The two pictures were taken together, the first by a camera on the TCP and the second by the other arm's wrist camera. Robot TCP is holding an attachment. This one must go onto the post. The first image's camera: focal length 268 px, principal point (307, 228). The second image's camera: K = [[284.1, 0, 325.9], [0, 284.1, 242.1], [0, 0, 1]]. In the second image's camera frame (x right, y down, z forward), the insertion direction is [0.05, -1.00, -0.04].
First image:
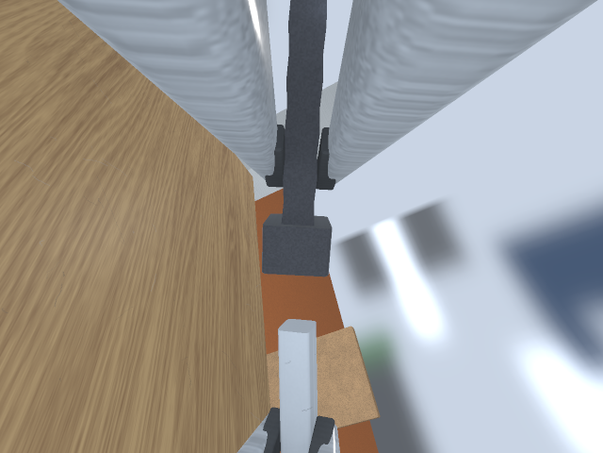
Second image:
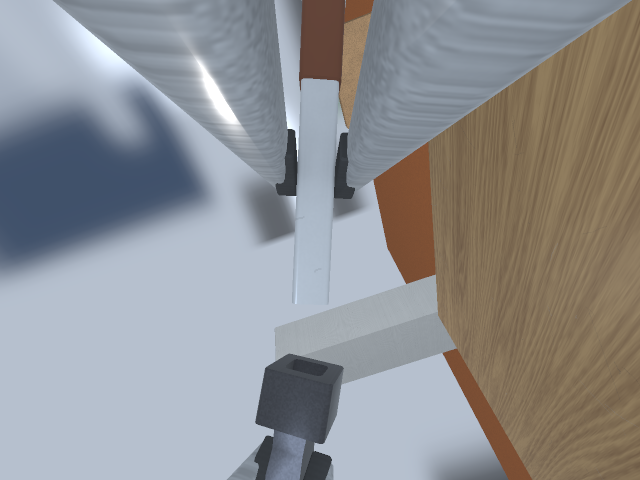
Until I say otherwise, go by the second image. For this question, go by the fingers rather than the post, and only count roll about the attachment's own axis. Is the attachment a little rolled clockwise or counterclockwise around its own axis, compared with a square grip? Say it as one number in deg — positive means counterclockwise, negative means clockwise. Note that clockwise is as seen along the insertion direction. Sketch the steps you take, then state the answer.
Across its leading end, its midline runs from (277, 359) to (339, 374)
Square in the fingers, that would run from (277, 359) to (339, 375)
So it's rolled about 1° clockwise
Answer: -1
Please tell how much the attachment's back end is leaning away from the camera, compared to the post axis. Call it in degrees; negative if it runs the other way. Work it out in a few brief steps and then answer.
Leading end at (307, 366)
20 mm back along its center line: (295, 439)
If it were straight, that would be at (304, 432)
The difference has a component of 8.3 px towards the camera
At about 2.49 px/mm, that's 8.3 / 2.49 = 3.3 mm
Its back end leans asin(3.3 / 20) = 9° that way, so its leading end points away from the camera
Answer: -9
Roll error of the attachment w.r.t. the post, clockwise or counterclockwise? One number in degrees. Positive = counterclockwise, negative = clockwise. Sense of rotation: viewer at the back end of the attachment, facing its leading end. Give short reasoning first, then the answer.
Across its leading end, its midline runs from (277, 359) to (339, 374)
Matched to the post, that would run from (274, 361) to (339, 371)
So it's rolled about 17° counterclockwise
Answer: 17
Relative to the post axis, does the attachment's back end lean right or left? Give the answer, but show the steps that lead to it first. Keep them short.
Leading end at (307, 366)
20 mm back along its center line: (295, 439)
If it were straight, that would be at (304, 432)
The difference has a component of 8.6 px left
At about 3.43 px/mm, that's 8.6 / 3.43 = 2.5 mm
Its back end leans asin(2.5 / 20) = 7° that way, so its leading end points right
Answer: left
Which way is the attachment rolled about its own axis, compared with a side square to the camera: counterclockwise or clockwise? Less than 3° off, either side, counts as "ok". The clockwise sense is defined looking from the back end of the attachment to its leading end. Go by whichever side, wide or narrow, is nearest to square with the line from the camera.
counterclockwise
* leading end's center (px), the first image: (296, 263)
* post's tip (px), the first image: (297, 325)
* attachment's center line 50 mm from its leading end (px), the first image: (304, 93)
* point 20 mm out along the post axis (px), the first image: (296, 263)
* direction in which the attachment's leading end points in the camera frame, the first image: [-0.06, 0.97, 0.22]
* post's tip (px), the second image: (310, 299)
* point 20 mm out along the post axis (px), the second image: (307, 366)
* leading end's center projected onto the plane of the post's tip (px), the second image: (310, 300)
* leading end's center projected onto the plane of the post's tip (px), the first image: (297, 325)
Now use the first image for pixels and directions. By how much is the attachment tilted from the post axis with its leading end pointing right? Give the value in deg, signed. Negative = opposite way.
-4
